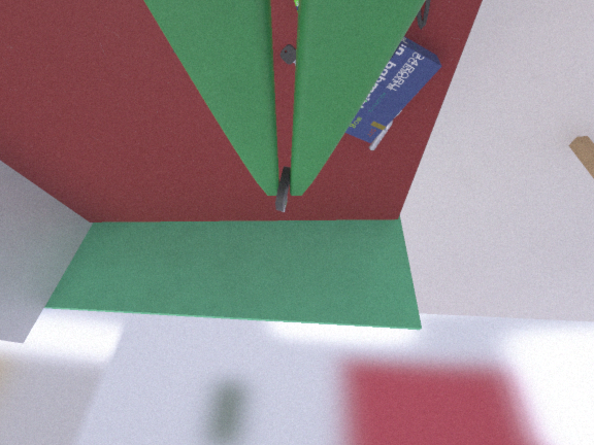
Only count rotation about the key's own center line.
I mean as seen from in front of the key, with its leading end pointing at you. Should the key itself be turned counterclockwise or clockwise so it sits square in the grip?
clockwise

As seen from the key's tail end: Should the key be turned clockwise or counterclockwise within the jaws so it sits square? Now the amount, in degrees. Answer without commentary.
12° counterclockwise

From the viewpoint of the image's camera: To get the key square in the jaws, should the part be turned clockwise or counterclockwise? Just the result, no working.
counterclockwise

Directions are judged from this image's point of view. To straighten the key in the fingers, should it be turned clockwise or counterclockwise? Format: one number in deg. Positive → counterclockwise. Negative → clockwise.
12
